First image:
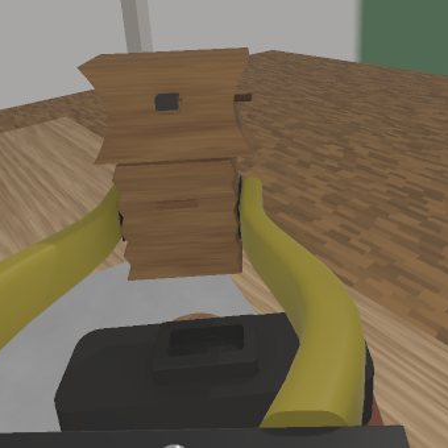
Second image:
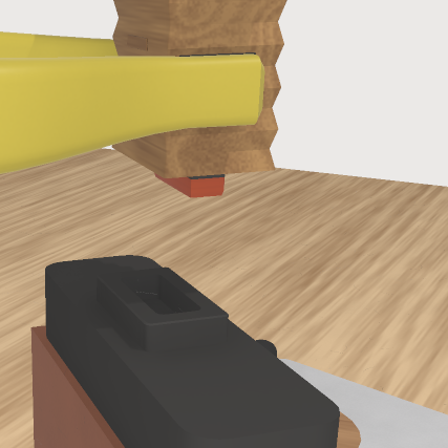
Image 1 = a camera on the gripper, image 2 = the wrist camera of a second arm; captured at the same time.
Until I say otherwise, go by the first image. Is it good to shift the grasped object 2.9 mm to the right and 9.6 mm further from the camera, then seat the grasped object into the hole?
Not yet. That move goes the wrong way. Shift the grasped object 2.9 mm to the right and 9.6 mm nearer to the camera. Then slide it straight in.
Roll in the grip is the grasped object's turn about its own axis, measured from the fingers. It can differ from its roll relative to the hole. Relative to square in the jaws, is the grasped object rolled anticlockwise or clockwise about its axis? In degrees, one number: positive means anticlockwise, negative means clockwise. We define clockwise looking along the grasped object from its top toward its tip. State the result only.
3
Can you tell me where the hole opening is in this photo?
[206, 339]
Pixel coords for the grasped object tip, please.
[191, 267]
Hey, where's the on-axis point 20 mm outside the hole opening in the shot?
[202, 298]
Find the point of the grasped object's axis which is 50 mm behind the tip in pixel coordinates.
[179, 153]
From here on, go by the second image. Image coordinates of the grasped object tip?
[187, 185]
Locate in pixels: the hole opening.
[158, 293]
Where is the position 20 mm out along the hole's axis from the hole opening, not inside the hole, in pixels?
[160, 221]
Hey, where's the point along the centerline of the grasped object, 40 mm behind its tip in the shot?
[192, 29]
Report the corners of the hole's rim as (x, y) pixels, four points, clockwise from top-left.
[117, 277], [158, 273], [203, 309], [158, 315]
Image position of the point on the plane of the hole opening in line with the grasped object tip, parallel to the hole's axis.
[183, 284]
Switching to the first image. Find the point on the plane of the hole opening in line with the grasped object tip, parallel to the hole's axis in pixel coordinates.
[197, 322]
